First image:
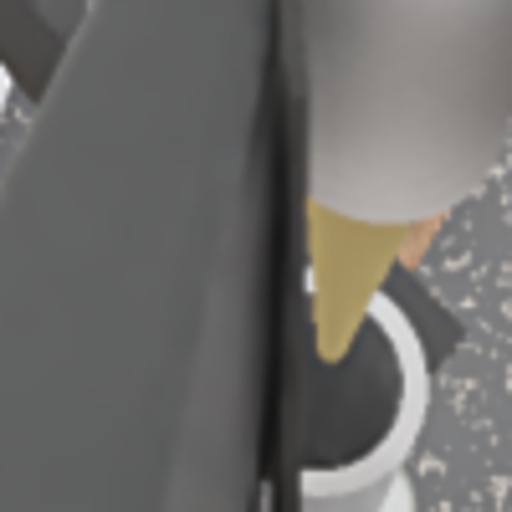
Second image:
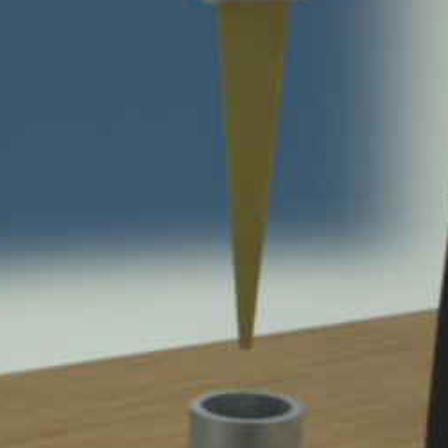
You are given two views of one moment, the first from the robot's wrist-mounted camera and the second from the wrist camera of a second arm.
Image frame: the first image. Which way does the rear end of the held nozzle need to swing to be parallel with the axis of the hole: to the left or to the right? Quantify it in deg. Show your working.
Tip at (331, 347)
50 mm back along its center line: (395, 39)
If it were straight, that would be at (419, 84)
The difference has a component of 20.9 px to the left
At about 20.53 px/mm, that's 20.9 / 20.53 = 1.0 mm
Its rear end leans asin(1.0 / 50) = 1° that way, so its tip points to the right
So: right, 1°
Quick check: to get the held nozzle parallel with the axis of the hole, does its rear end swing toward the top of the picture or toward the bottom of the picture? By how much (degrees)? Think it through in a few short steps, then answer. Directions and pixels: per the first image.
Tip at (331, 347)
50 mm back along its center line: (395, 39)
If it were straight, that would be at (419, 84)
The difference has a component of 45.3 px toward the top of the picture
At about 19.77 px/mm, that's 45.3 / 19.77 = 2.3 mm
Its rear end leans asin(2.3 / 50) = 3° that way, so its tip points toward the bottom of the picture
So: down, 3°
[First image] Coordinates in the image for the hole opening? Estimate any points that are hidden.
(315, 380)
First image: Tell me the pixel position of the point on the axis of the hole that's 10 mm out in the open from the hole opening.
(328, 340)
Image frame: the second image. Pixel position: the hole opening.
(246, 405)
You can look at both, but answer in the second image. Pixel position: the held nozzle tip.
(245, 347)
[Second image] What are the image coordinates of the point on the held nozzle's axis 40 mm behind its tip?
(252, 11)
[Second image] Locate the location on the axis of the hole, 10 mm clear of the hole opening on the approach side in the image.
(249, 329)
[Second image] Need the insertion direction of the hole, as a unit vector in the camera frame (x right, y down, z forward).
[0.00, 0.96, 0.28]
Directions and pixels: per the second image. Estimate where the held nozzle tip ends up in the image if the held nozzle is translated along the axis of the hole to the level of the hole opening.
(243, 405)
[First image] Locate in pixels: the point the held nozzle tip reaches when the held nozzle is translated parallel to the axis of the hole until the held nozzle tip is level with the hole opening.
(321, 377)
